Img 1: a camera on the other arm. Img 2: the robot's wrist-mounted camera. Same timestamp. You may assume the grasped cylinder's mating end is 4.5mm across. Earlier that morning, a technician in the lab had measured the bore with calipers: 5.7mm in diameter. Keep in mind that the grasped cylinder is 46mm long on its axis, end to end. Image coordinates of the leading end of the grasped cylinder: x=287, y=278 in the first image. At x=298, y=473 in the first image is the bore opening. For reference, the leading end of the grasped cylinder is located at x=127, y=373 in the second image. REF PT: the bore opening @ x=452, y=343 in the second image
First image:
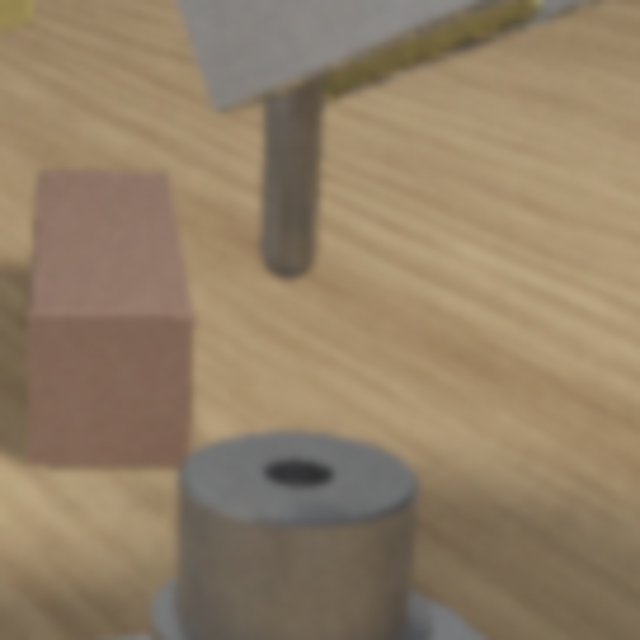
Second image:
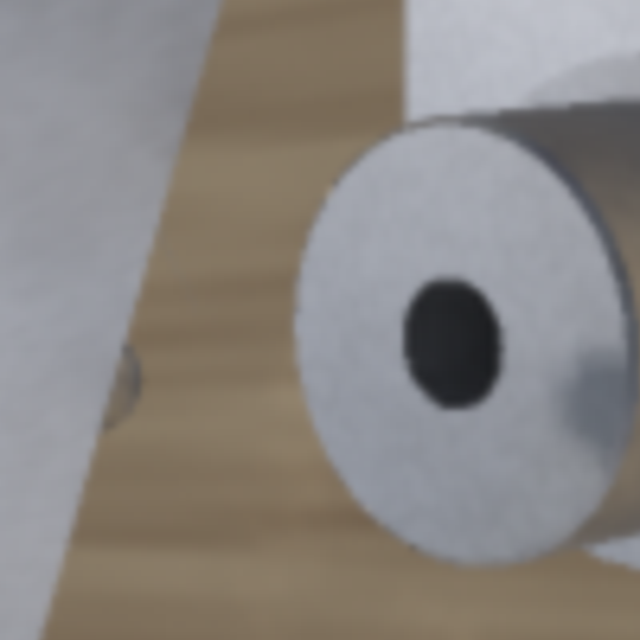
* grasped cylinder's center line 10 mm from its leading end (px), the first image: x=292, y=151
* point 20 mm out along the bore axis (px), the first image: x=311, y=228
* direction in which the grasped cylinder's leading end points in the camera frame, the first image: [-0.04, 0.91, 0.42]
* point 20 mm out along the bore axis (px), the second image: x=101, y=400
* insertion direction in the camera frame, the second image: [0.78, -0.13, 0.62]
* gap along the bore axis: 0.0149 m
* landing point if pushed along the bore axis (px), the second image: x=380, y=334
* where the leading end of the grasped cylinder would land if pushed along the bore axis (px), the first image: x=279, y=454

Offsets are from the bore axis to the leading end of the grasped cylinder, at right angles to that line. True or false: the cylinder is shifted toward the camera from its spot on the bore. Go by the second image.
False

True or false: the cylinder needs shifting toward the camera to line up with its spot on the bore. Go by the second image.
True

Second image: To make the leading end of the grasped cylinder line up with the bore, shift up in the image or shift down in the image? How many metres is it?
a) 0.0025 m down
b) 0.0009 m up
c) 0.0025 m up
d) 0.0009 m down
d

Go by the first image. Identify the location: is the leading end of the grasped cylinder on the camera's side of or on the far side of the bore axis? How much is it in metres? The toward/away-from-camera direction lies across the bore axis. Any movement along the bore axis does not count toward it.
far side, 0.0038 m

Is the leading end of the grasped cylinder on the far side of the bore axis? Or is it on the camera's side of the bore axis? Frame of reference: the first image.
far side
